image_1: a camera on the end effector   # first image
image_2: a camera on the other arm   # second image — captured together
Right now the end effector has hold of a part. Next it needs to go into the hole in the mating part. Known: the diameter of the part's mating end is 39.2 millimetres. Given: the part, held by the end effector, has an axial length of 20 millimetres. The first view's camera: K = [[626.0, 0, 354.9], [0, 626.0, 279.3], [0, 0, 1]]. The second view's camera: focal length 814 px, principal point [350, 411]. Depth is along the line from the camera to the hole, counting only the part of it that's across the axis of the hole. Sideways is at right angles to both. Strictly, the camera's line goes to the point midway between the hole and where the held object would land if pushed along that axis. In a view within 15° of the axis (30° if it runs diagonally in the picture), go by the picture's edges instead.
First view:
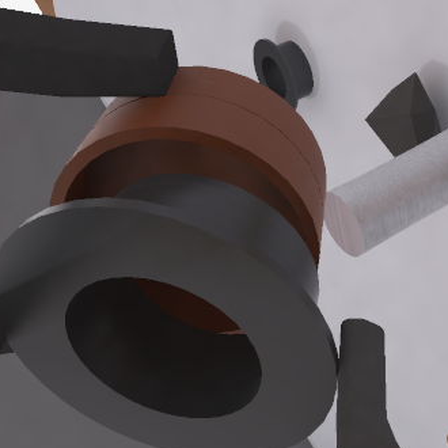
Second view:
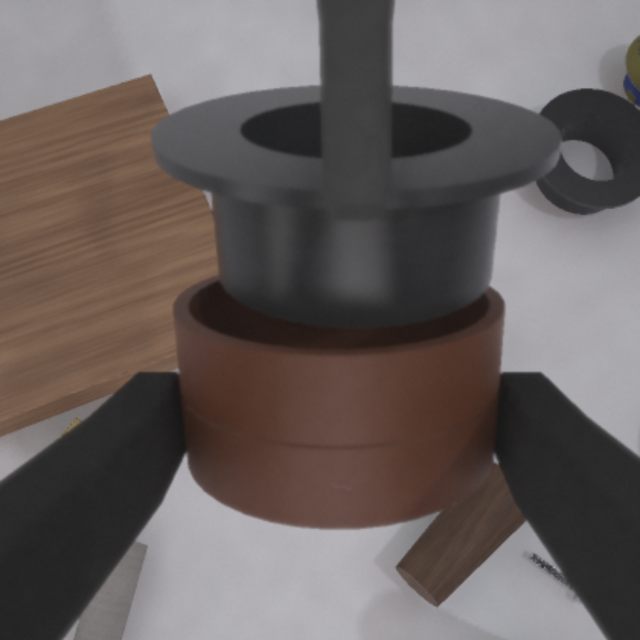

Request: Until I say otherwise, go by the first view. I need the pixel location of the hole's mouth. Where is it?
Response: [187, 248]

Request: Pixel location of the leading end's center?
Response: [208, 272]

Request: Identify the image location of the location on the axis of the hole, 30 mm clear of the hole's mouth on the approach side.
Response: [139, 380]

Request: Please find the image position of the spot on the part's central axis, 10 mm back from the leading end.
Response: [187, 311]

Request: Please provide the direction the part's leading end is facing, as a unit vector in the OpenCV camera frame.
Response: [0.17, -0.64, 0.75]

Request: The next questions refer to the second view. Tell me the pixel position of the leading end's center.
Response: [355, 265]

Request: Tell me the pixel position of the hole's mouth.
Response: [339, 298]

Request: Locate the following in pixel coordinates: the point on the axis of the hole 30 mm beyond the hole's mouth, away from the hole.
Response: [337, 68]

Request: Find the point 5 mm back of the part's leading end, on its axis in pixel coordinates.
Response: [355, 232]

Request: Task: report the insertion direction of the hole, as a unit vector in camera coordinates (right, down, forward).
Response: [0.00, 0.91, 0.41]

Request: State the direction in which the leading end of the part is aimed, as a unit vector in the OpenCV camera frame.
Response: [0.00, 0.84, 0.55]

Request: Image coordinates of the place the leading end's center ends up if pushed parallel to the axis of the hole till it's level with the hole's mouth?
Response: [355, 290]

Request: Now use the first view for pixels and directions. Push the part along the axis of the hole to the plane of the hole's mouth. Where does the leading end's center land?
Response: [212, 258]

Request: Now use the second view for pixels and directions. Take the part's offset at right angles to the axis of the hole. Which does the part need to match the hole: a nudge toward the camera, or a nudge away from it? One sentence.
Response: It needs a nudge toward the camera.

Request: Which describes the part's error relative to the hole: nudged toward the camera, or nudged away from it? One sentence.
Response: It's nudged away from the camera.

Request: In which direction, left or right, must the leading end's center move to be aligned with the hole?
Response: left

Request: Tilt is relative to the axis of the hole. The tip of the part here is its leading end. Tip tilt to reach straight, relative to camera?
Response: 9° toward the camera.

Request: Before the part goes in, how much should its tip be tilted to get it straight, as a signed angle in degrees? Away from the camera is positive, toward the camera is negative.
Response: -9°

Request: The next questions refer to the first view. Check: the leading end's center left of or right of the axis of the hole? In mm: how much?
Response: 4.7 mm right

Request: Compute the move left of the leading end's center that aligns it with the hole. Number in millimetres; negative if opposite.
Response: 4.7

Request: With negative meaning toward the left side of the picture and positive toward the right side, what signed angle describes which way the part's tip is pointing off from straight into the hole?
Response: +8°

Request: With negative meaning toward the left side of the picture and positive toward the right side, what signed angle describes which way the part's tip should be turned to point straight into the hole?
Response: -8°

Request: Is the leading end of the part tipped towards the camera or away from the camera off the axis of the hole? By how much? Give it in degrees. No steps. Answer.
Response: 4° towards
